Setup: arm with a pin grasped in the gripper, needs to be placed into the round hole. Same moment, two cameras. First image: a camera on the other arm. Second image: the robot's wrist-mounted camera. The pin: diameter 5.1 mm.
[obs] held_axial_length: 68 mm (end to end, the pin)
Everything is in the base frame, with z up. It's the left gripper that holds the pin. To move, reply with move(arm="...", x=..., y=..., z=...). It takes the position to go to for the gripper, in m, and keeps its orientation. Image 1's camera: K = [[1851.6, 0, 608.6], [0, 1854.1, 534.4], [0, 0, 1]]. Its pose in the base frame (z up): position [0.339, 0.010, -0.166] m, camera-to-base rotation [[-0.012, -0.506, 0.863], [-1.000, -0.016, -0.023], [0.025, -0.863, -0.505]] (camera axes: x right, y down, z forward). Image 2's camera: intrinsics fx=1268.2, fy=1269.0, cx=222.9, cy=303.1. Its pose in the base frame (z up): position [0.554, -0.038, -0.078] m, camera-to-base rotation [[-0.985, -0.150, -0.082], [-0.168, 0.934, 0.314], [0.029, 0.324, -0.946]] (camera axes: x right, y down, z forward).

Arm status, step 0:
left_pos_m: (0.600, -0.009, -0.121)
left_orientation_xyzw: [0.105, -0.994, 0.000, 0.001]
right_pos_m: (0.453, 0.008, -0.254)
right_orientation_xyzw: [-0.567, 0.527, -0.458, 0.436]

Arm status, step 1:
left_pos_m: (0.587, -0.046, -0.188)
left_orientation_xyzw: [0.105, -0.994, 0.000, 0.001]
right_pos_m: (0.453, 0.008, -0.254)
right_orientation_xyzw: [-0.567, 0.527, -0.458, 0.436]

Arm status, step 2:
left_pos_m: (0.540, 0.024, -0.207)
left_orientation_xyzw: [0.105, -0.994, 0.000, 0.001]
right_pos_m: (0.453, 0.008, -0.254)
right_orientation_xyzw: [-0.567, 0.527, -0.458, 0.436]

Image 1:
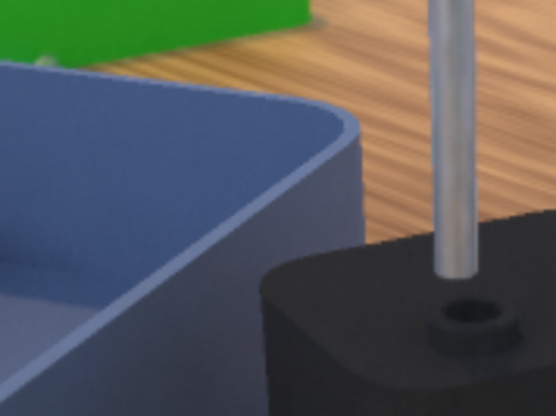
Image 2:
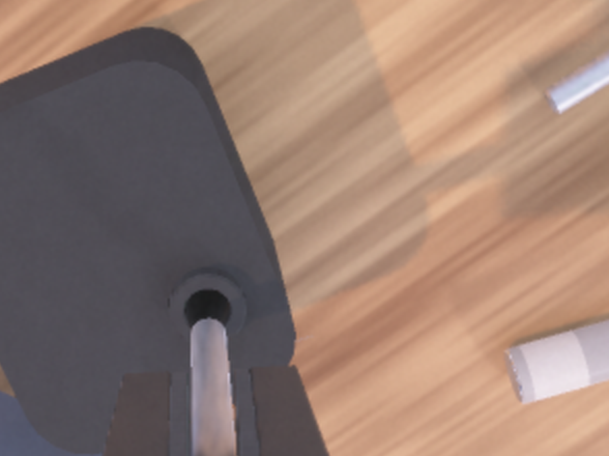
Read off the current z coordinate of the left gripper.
-0.207 m

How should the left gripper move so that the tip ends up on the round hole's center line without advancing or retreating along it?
move(arm="left", x=0.540, y=0.022, z=-0.207)
